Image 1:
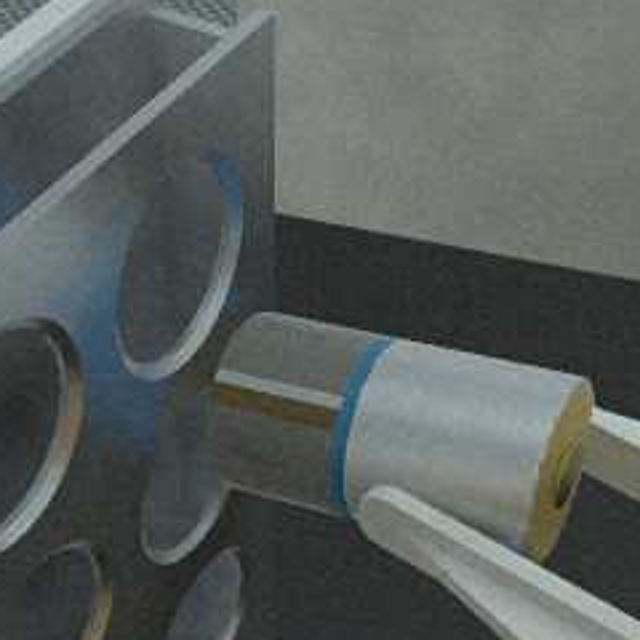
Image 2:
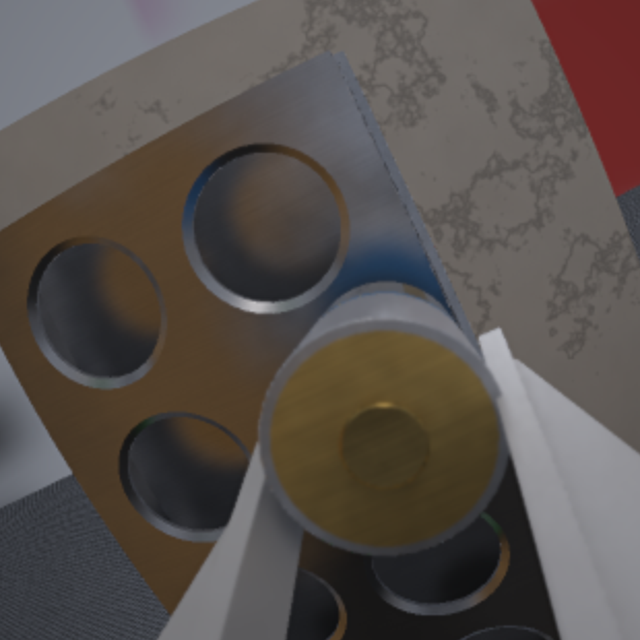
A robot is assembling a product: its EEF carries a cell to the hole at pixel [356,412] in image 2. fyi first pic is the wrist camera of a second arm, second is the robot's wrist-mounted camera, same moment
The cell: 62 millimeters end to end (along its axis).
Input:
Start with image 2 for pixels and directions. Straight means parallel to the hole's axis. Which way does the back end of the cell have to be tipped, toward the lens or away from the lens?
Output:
Away from the lens
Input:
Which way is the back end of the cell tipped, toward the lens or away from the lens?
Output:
Toward the lens
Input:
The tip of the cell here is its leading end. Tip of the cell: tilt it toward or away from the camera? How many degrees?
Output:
Toward, 8°
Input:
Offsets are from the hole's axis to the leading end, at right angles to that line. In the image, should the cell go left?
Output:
Yes
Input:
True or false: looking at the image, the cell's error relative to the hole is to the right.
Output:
True
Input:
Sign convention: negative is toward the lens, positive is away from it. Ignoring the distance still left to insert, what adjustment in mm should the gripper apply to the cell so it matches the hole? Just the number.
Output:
15.7
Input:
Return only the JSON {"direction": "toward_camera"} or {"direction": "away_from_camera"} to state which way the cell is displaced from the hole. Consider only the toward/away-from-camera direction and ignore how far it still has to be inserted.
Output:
{"direction": "toward_camera"}
